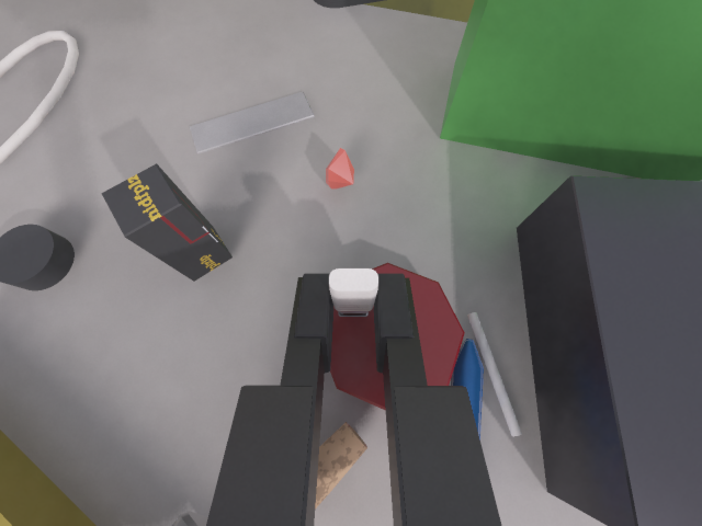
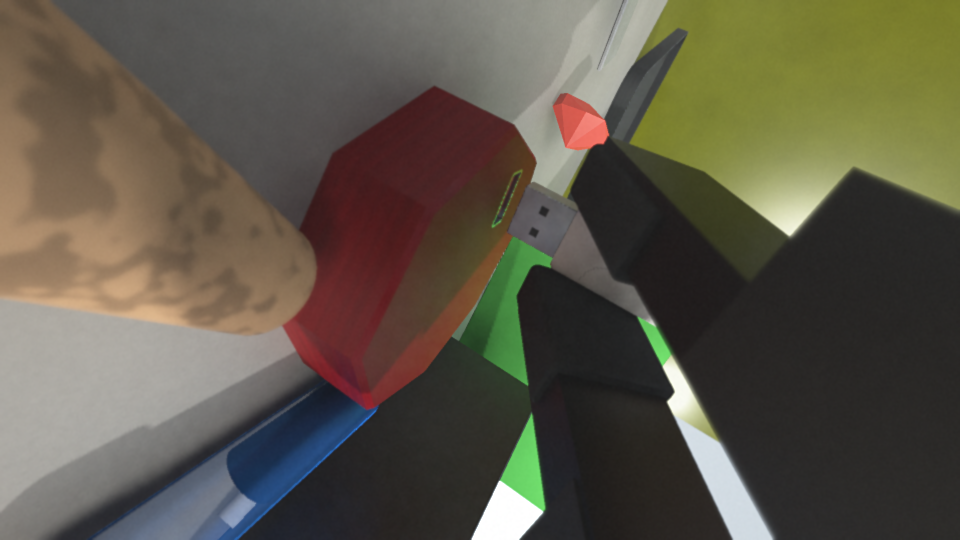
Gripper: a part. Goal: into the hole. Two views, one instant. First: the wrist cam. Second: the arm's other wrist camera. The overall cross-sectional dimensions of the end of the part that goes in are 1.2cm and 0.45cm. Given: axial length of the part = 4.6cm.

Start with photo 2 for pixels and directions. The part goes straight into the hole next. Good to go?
Yes. It's lined up and straight, so push it straight in.
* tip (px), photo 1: [353, 308]
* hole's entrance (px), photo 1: [353, 310]
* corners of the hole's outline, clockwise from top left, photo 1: [339, 304], [366, 304], [366, 315], [339, 315]
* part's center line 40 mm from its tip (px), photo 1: [353, 284]
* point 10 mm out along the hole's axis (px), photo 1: [353, 305]
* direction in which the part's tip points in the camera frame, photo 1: [0.01, 0.33, 0.94]
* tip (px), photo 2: [519, 207]
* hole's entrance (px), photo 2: [506, 199]
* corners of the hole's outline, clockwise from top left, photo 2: [513, 175], [521, 171], [501, 219], [492, 225]
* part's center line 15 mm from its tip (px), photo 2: [580, 239]
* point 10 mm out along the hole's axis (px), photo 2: [546, 220]
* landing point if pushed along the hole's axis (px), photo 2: [506, 200]
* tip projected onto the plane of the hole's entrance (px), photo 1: [353, 310]
